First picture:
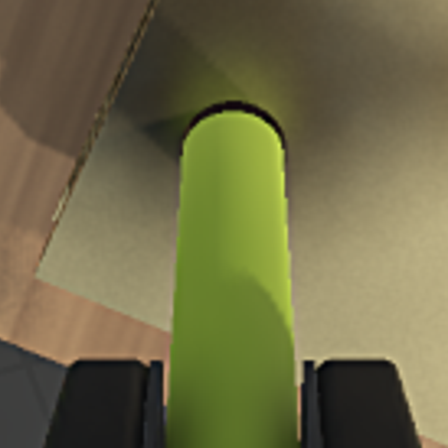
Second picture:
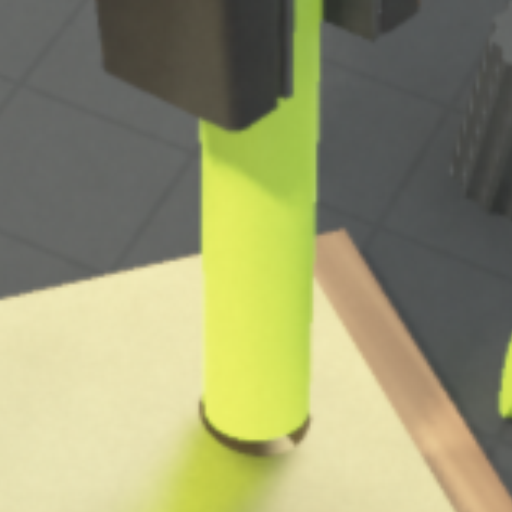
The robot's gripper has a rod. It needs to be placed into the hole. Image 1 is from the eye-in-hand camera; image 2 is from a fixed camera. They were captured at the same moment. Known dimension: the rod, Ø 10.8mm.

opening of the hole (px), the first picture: (233, 151)
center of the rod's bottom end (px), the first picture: (232, 155)
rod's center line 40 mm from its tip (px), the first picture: (232, 401)
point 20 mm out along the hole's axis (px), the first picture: (233, 220)
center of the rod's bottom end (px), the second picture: (257, 405)
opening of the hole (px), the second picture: (254, 412)
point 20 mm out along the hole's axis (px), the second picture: (287, 282)
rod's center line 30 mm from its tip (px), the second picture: (258, 171)
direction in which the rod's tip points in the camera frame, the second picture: [0.12, 0.72, 0.68]
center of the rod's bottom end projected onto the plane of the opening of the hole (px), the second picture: (255, 412)
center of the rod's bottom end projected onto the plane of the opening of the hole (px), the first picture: (232, 151)
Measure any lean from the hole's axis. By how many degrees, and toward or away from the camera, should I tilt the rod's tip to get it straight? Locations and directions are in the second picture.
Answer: 6 degrees, away from the camera.
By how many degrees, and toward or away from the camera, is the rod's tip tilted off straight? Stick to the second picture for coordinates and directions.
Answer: 6 degrees, toward the camera.
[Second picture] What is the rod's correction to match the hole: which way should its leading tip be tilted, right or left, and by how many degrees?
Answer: Left, 10 degrees
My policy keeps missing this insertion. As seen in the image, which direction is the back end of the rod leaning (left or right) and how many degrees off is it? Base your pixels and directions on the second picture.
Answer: Left, 10 degrees
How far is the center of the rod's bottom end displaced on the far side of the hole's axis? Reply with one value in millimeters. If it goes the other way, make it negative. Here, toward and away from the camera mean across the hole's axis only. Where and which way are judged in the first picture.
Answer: 0.0
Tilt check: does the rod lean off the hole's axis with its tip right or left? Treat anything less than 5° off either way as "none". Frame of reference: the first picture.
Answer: none
